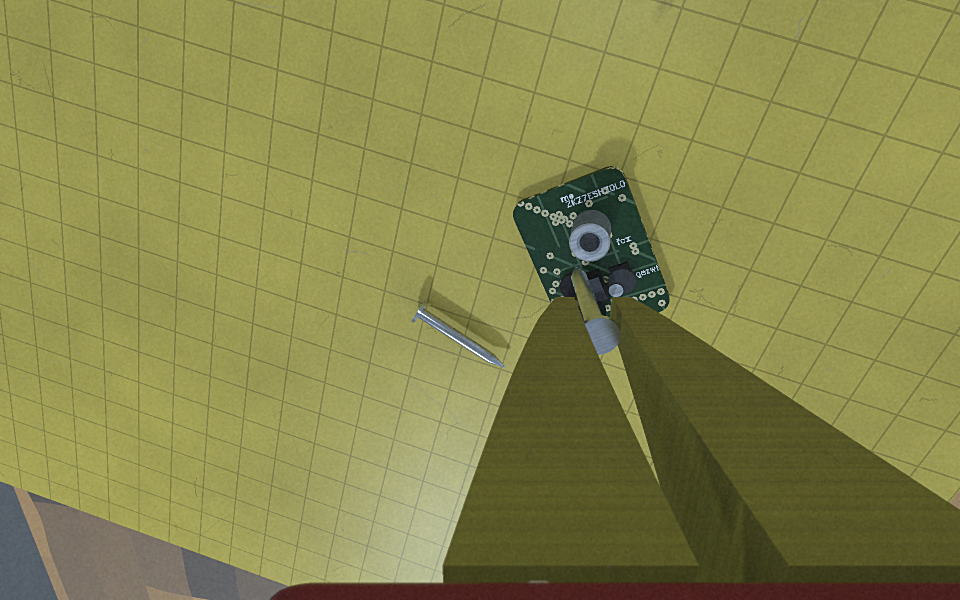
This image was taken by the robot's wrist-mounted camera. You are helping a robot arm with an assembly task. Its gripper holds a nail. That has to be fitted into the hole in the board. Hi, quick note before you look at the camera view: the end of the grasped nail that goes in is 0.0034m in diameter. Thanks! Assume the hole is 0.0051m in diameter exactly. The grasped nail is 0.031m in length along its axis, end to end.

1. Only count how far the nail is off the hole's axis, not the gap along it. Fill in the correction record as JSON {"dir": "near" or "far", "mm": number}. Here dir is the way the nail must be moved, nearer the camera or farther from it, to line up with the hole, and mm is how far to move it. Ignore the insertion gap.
{"dir": "far", "mm": 2}
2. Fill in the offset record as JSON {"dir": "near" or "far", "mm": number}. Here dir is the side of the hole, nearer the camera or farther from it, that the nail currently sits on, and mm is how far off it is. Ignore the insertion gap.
{"dir": "near", "mm": 2}
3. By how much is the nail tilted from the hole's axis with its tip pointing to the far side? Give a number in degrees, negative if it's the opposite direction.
+1.0
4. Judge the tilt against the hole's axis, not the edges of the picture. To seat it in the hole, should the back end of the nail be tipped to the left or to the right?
left
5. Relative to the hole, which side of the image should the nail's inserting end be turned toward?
Right
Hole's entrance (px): [589, 243]
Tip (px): [575, 268]
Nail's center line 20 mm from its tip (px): [589, 308]
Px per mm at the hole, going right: 4.0
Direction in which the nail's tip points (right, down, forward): [0.00, -0.43, 0.90]
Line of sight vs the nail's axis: 24.2 degrees
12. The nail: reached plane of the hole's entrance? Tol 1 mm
No
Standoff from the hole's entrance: 22 mm
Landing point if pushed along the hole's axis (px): [581, 235]
